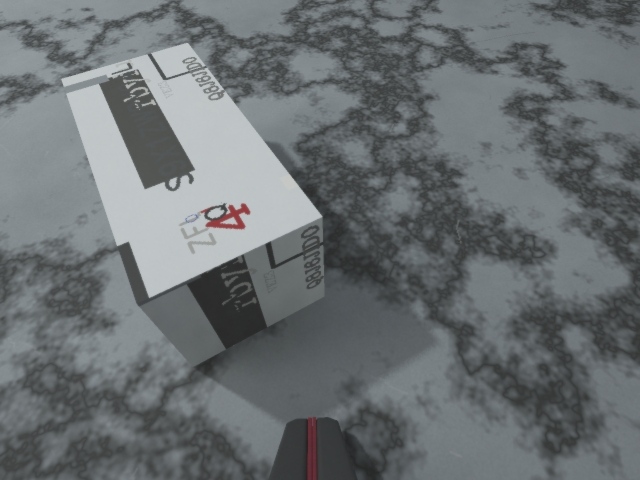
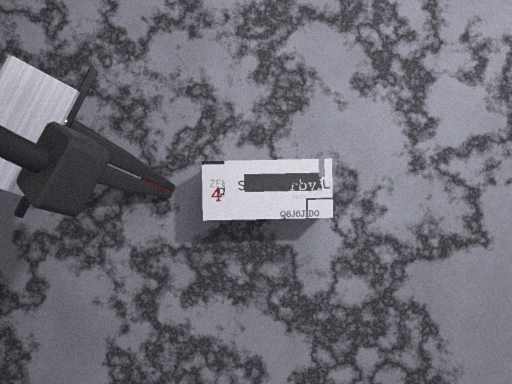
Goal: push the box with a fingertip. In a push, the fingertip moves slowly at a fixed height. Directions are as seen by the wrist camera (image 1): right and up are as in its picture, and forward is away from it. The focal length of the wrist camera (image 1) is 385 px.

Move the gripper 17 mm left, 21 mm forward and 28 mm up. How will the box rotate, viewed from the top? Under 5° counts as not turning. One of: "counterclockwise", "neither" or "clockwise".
neither

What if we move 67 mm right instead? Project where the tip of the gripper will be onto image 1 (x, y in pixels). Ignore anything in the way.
(559, 422)

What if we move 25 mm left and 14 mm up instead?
(220, 369)
